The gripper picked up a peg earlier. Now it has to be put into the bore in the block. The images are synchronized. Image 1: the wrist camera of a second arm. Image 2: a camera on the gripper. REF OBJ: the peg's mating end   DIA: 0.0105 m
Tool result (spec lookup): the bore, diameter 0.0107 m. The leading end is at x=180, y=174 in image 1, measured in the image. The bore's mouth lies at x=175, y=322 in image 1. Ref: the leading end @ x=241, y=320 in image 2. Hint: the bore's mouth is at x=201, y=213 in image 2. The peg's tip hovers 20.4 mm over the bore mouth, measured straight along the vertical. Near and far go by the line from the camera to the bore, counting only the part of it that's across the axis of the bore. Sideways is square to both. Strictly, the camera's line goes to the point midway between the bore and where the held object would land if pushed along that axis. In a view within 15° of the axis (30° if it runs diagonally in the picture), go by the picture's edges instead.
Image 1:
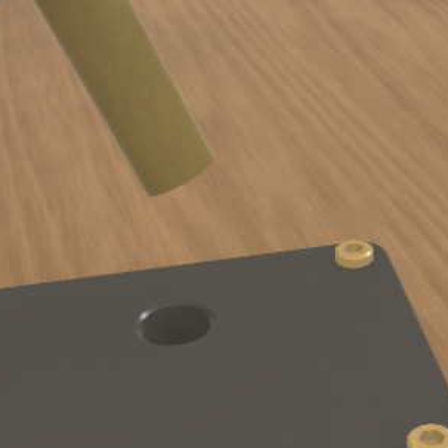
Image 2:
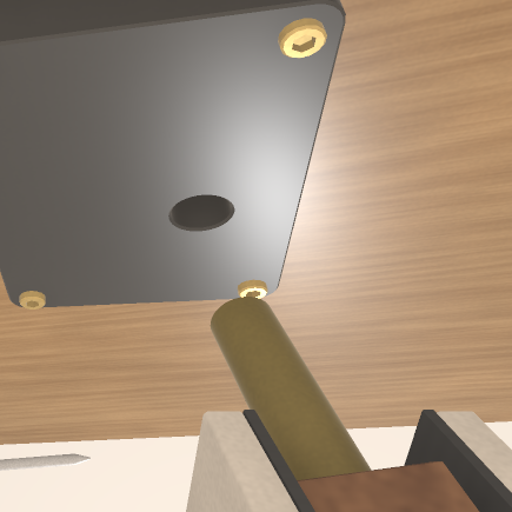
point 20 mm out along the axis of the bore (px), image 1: x=155, y=193
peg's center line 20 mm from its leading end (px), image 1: x=101, y=33
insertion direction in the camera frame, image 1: [0.07, 0.77, 0.64]
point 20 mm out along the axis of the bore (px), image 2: x=217, y=309
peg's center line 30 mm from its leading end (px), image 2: x=321, y=466
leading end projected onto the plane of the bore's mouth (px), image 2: x=222, y=223
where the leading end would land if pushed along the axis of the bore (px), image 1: x=198, y=304
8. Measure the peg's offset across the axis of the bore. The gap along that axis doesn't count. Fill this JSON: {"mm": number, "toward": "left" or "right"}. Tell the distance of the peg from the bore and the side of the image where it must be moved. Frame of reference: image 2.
{"mm": 3.4, "toward": "left"}
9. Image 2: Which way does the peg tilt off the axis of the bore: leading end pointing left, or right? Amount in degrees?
left, 12°
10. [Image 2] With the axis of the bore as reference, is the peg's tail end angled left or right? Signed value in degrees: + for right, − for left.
12
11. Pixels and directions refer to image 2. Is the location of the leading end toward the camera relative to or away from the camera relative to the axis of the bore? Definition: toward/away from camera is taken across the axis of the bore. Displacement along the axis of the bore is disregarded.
away
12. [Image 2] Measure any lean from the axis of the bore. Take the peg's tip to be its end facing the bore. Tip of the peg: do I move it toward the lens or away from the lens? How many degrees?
Toward the lens, 20°
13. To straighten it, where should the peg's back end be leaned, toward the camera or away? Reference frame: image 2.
It should be leaned away from the camera.
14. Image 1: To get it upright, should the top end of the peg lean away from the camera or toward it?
toward
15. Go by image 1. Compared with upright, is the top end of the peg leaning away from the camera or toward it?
away
